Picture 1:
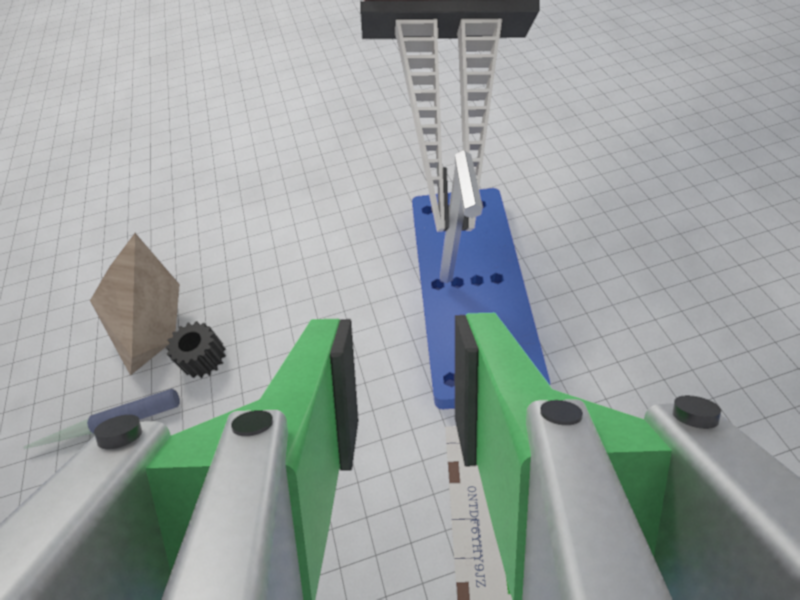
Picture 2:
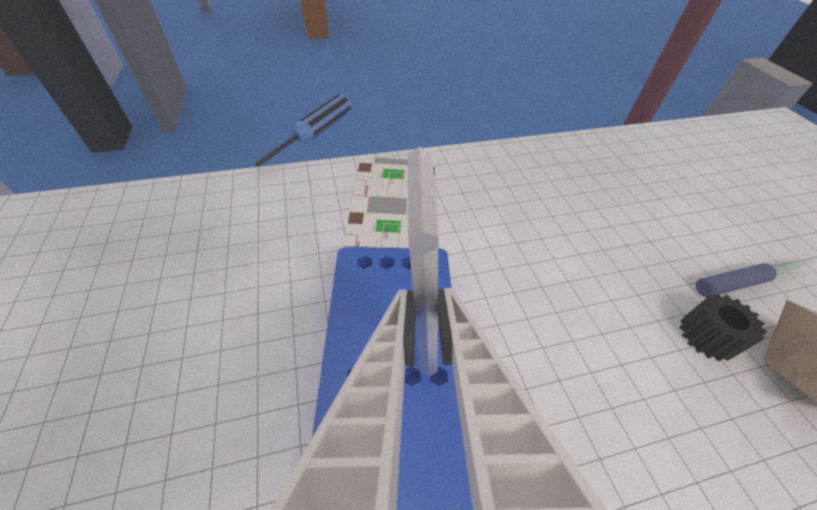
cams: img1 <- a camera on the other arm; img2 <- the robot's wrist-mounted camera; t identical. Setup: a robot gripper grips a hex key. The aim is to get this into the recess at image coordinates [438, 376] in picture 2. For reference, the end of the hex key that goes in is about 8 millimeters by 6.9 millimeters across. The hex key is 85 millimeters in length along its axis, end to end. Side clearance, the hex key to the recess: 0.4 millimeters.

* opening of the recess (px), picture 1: (437,284)
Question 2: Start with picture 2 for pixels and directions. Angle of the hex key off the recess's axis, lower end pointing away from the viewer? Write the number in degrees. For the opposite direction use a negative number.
2
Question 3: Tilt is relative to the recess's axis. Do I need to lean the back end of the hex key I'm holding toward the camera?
No.
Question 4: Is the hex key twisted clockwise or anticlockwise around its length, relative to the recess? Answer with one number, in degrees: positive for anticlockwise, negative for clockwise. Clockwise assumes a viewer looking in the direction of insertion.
-1
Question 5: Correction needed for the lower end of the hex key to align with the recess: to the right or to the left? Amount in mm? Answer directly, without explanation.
right, 4.8 mm
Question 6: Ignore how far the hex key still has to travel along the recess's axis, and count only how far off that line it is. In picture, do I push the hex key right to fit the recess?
Yes
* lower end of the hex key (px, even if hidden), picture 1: (446,278)
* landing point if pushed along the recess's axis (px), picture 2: (427,373)
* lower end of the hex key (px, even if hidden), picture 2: (428,367)
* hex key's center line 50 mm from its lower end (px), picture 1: (455,215)
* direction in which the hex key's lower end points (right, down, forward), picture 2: [0.06, 0.64, 0.77]
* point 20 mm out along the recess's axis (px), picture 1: (437,262)
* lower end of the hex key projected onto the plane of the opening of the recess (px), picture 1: (446,285)
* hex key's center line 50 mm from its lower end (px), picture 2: (425,300)
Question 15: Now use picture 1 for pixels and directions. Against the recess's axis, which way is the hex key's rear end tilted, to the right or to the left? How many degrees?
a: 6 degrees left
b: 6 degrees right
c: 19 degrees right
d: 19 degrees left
b
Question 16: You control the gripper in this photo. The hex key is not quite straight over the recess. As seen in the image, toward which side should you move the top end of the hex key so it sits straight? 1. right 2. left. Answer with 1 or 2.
2
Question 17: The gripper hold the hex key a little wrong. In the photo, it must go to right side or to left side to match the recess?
Left side
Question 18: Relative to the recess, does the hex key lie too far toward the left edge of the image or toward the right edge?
It lies too far toward the right edge.
